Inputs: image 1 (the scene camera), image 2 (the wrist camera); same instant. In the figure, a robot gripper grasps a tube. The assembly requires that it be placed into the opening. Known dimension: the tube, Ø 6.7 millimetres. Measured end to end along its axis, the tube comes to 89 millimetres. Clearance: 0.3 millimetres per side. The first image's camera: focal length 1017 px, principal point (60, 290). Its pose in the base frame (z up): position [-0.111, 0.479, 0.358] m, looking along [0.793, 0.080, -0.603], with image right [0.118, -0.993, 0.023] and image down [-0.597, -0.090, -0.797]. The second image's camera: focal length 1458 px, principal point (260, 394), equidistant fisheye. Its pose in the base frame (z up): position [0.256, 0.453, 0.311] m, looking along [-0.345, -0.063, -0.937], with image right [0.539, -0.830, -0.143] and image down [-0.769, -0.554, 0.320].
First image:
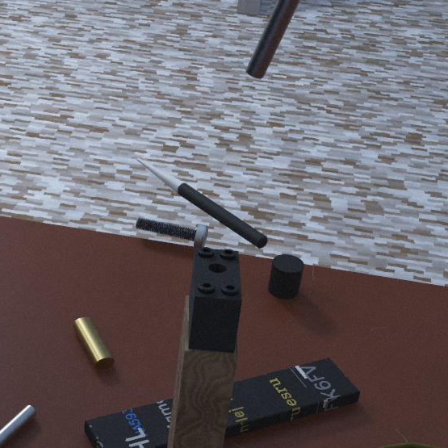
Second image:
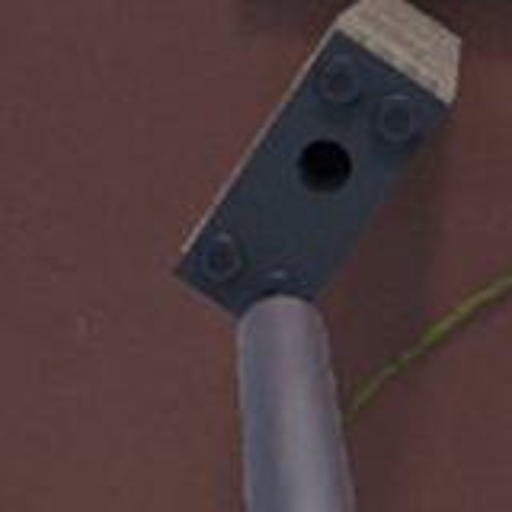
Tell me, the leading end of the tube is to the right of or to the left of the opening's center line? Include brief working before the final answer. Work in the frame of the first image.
Tip at (254, 73), opening at (217, 268)
Gap along the axis ≈ 81.5 mm
Pushed straight in, it lands at (226, 275)
Its miss has a component of 10.2 px to the right
Scale that way ≈ 2.58 px/mm
Offset = 10.2 / 2.58 = 4.0 mm
Final answer: right

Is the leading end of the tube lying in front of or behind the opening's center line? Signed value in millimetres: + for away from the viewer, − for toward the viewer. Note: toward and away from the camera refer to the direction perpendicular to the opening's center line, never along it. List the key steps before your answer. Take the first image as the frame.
Tip at (254, 73), opening at (217, 268)
Gap along the axis ≈ 81.5 mm
Pushed straight in, it lands at (226, 275)
Its miss has a component of 5.9 px toward the viewer
Scale that way ≈ 1.25 px/mm
Offset = 5.9 / 1.25 = 4.7 mm
Final answer: -4.7

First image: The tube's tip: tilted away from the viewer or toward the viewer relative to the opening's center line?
away

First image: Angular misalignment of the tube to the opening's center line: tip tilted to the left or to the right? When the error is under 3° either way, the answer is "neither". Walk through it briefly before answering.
Tip at (254, 73)
20 mm back along its center line: (278, 22)
If it were straight, that would be at (262, 15)
The difference has a component of 16.4 px to the right
At about 3.02 px/mm, that's 16.4 / 3.02 = 5.4 mm
Its rear end leans asin(5.4 / 20) = 16° that way, so its tip points to the left
Final answer: left
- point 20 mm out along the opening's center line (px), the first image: (223, 222)
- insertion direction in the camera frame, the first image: [-0.04, 0.86, 0.51]
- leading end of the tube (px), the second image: (281, 336)
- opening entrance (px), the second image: (324, 166)
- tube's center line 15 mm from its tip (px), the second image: (292, 441)
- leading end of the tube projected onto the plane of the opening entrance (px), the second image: (324, 213)

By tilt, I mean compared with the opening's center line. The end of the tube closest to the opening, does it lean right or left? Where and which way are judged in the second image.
It leans left.

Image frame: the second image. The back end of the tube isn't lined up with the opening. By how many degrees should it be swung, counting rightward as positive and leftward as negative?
-7°

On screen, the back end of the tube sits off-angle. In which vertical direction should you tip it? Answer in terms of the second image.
Up

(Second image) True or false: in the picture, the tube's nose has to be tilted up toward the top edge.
False
